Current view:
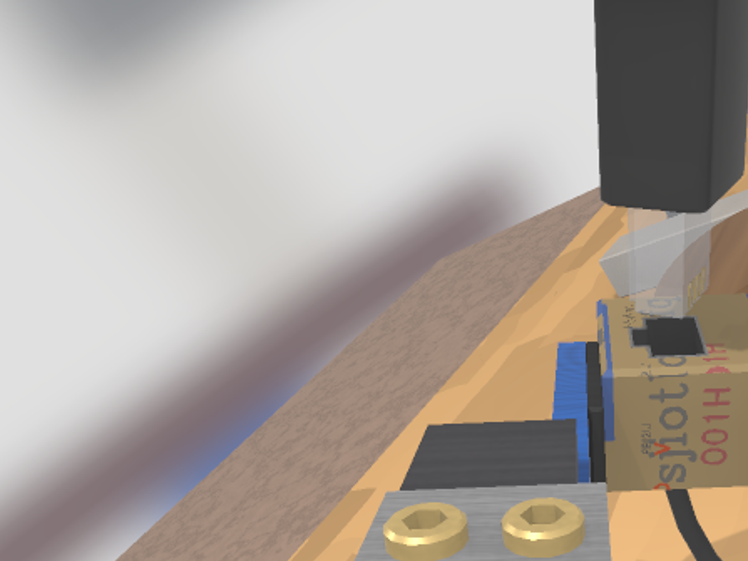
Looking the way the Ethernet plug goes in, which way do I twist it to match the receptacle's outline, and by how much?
Counterclockwise, 24.9°
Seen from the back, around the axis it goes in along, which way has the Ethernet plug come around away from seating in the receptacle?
Clockwise
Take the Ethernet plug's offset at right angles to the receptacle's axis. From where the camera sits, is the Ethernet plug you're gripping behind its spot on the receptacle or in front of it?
Behind
